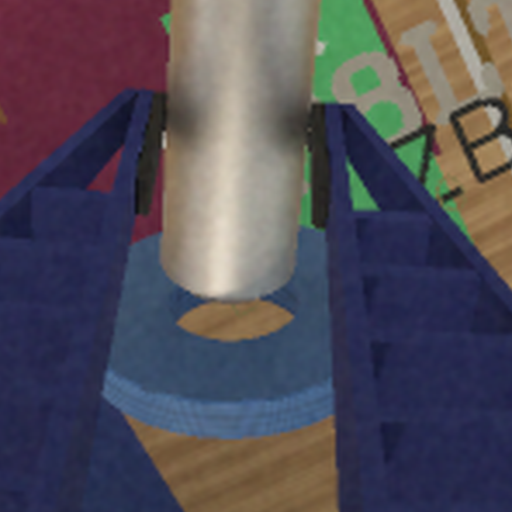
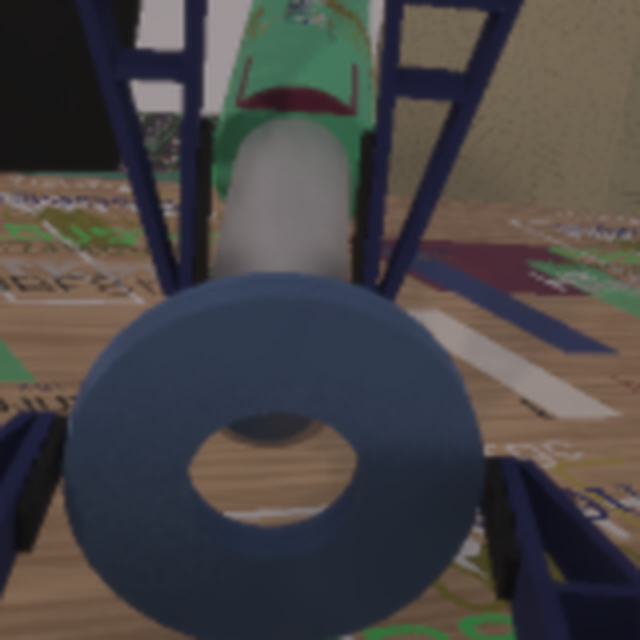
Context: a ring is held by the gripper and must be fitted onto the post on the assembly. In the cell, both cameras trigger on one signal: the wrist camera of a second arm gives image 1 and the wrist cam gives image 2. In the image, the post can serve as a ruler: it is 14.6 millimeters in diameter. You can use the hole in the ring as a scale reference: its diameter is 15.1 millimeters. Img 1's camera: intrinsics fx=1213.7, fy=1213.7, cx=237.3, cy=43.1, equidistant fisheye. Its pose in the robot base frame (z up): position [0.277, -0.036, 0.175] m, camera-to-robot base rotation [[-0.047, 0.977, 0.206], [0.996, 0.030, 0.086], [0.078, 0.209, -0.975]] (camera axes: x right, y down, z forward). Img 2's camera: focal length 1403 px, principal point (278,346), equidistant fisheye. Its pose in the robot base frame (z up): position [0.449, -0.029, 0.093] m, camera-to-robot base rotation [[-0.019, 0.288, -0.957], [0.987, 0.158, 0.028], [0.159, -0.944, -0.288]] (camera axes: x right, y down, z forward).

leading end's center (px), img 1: (234,300)
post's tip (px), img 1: (226,276)
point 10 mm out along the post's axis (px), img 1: (221,347)
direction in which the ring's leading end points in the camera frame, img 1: [-0.04, -0.92, -0.40]
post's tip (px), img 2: (265,392)
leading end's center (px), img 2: (272,456)
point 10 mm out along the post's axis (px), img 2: (259,451)
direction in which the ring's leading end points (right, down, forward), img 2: [-0.05, -0.48, 0.88]
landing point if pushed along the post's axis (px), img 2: (275,423)
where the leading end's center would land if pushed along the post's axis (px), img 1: (237,260)
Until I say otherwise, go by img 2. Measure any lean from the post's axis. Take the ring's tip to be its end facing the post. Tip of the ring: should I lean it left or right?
Right.
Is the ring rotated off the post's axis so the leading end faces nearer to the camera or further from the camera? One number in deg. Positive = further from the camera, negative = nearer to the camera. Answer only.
0.1
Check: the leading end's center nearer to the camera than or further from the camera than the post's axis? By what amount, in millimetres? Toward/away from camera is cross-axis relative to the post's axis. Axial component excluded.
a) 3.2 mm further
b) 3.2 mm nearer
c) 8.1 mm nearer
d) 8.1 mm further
a
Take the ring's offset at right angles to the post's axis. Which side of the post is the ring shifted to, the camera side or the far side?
The far side, 3.2 mm.
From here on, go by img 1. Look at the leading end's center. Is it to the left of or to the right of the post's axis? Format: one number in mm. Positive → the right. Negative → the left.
1.0
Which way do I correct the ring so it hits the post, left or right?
left
